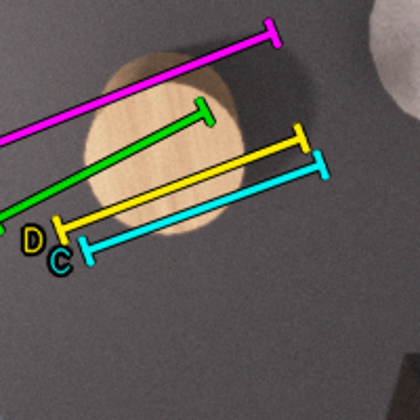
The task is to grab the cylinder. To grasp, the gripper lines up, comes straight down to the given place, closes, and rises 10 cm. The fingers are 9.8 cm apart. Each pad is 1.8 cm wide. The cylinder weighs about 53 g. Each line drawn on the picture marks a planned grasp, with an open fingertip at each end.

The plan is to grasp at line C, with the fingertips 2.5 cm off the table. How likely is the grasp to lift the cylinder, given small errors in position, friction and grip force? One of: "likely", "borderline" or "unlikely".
unlikely
